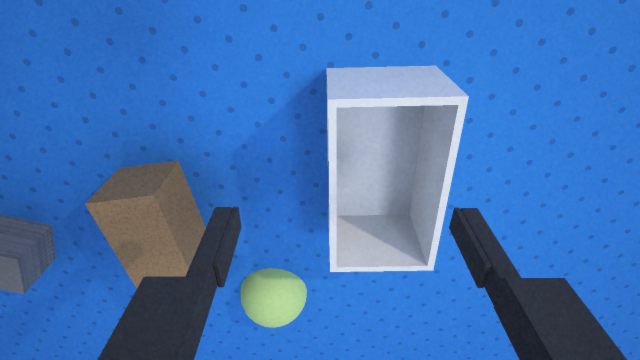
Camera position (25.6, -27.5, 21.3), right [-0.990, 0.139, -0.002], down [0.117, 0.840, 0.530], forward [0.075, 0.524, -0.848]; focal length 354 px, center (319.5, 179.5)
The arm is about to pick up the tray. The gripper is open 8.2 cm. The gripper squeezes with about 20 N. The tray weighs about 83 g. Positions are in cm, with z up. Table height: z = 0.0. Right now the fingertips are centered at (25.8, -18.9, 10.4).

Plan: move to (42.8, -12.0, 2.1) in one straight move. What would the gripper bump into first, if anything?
The box

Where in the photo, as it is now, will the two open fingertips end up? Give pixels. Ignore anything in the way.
(59, 246) and (172, 247)

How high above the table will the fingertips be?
2.1 cm
